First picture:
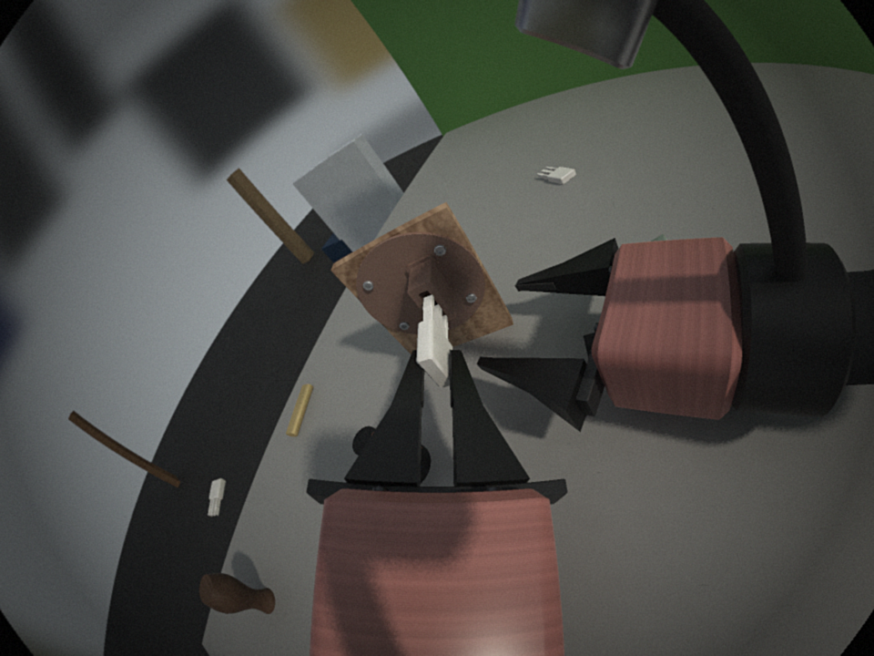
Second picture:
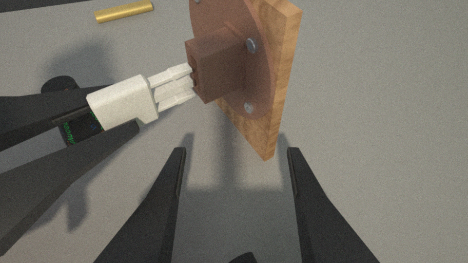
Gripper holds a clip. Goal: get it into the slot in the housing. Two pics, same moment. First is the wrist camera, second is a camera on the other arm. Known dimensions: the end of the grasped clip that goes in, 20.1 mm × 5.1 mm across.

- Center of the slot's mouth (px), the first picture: [432, 305]
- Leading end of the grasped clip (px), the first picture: [435, 307]
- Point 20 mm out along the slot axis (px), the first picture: [432, 332]
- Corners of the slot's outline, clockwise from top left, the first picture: [417, 294], [427, 290], [446, 315], [437, 319]
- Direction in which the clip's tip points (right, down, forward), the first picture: [-0.01, -0.72, 0.70]
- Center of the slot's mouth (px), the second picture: [195, 74]
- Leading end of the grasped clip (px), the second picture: [191, 80]
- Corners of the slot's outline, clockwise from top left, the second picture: [189, 53], [196, 60], [200, 94], [195, 87]
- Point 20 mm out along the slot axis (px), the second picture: [156, 91]
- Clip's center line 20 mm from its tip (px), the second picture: [151, 97]
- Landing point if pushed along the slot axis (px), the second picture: [197, 77]
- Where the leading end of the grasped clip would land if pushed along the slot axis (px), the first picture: [435, 303]
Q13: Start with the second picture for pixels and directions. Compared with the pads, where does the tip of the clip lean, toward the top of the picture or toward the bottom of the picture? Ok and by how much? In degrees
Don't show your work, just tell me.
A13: 0 degrees
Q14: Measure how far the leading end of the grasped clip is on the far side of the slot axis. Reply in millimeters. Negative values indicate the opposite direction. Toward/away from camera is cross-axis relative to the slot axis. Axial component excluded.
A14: -2
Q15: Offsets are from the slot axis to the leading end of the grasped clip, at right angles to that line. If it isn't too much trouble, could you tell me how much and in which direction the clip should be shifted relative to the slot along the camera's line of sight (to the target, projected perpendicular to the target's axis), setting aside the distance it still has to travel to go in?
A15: 2 mm away from the camera
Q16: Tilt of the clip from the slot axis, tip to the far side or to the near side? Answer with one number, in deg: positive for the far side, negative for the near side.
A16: 0
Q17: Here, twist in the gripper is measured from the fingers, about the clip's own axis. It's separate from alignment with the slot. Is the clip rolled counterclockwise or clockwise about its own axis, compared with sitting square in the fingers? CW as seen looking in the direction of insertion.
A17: Counterclockwise
